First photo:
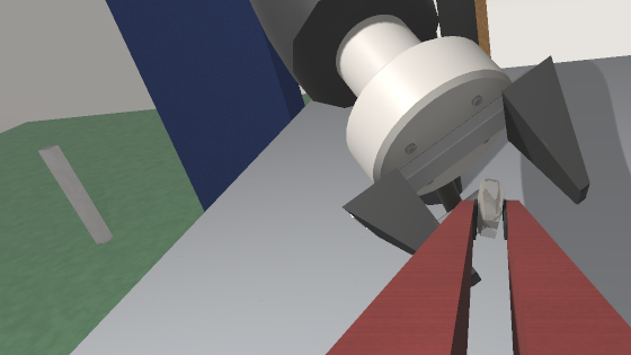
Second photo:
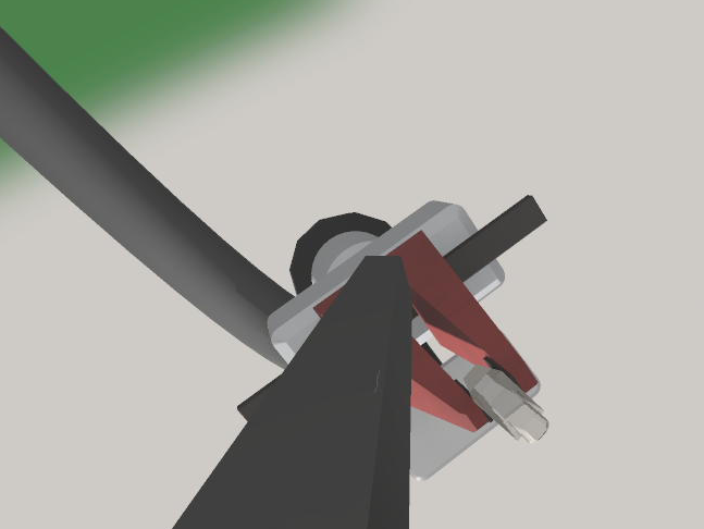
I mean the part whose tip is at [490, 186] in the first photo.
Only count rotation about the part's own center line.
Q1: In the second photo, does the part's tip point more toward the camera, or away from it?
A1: Toward

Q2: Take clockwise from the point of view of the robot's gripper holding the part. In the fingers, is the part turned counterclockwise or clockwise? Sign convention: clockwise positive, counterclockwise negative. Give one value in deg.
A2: +12

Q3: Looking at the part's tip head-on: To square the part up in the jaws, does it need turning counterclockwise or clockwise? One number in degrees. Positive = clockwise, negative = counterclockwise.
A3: +12
